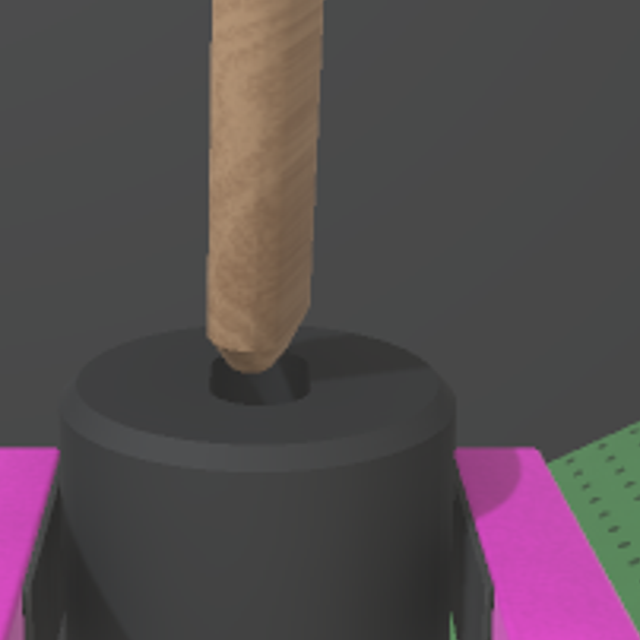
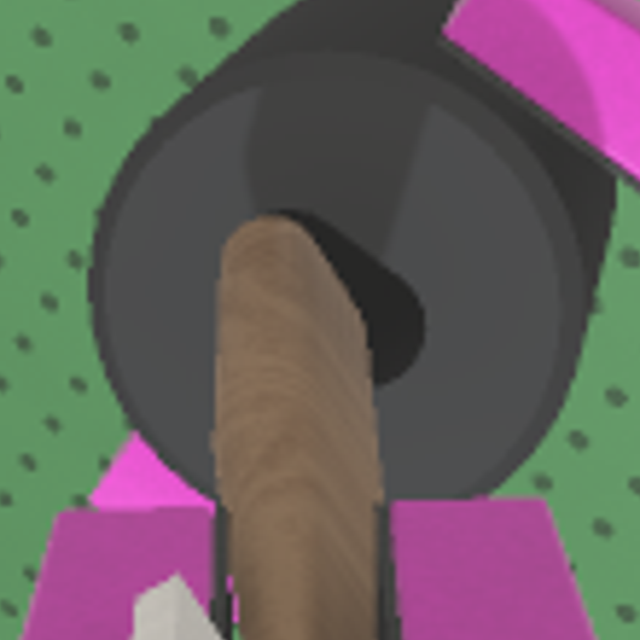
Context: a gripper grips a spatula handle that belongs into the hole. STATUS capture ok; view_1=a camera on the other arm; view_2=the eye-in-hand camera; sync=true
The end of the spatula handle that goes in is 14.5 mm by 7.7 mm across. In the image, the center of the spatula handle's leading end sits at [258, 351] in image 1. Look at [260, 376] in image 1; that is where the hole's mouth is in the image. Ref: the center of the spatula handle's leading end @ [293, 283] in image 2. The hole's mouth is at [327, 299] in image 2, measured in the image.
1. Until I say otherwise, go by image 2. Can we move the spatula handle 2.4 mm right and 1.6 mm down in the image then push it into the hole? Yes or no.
No. Swing the spatula handle's rear end 10° left and 6° up in the image, pivoting on its leading end. Roll it 23° counterclockwise, as seen from its rear end. Then make that move, and slide it straight in.
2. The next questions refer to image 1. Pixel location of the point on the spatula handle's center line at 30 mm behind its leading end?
[266, 75]
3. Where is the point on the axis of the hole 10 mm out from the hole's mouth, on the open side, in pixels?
[260, 280]
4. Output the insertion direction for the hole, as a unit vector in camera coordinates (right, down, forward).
[0.00, 0.97, 0.22]
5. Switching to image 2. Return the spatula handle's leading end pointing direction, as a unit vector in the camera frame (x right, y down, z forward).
[0.01, -0.26, 0.96]
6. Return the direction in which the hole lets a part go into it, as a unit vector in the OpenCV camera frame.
[0.19, -0.17, 0.97]
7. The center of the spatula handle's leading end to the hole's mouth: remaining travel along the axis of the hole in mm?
1.6 mm
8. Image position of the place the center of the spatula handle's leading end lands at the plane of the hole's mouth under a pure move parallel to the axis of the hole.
[296, 278]
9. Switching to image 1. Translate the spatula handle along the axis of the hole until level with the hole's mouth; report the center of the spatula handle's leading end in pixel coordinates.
[258, 366]
